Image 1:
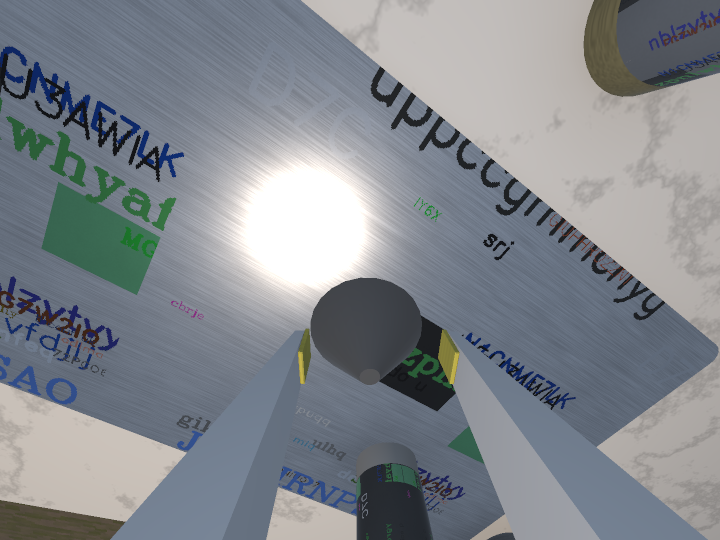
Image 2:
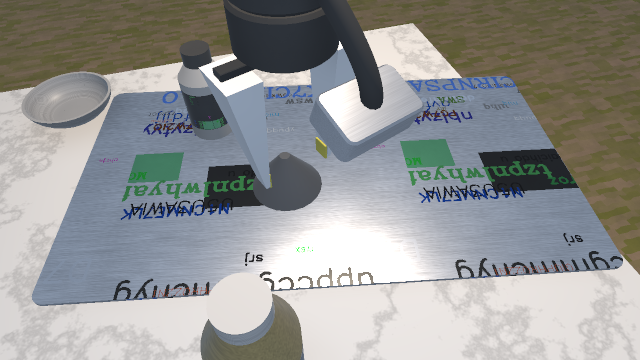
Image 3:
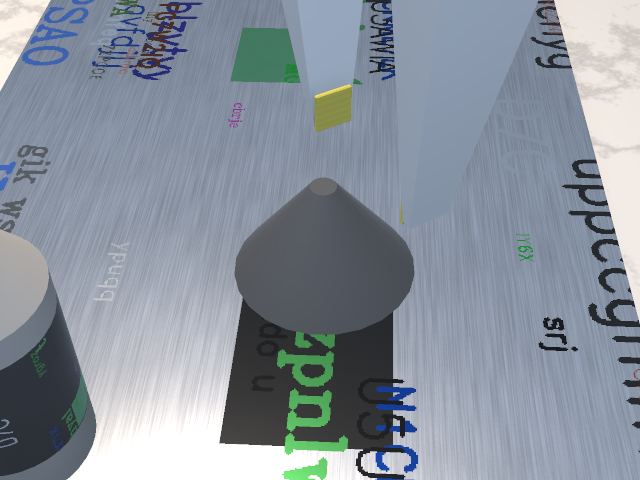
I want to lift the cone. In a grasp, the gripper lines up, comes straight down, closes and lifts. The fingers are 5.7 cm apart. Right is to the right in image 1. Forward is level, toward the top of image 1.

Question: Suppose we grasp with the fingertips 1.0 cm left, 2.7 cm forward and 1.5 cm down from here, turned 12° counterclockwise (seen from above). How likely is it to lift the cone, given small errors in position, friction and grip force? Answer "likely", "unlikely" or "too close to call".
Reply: unlikely
